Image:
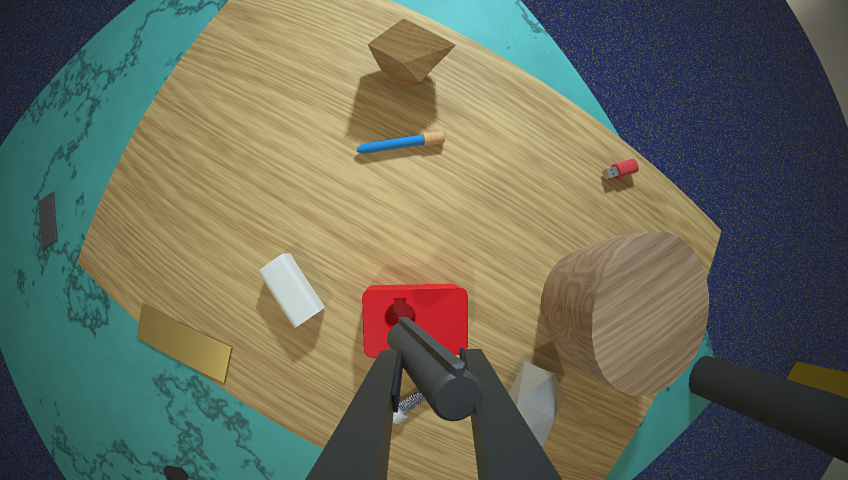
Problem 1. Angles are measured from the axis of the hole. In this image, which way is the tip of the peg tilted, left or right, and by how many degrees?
Left, 10 degrees
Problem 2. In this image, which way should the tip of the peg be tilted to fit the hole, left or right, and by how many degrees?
Right, 10 degrees
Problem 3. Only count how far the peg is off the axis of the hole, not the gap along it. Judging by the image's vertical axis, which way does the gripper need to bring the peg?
Up
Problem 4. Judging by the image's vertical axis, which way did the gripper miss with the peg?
Down
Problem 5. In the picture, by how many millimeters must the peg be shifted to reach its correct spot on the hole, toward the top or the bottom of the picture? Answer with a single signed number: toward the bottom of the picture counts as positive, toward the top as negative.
-3.0 mm
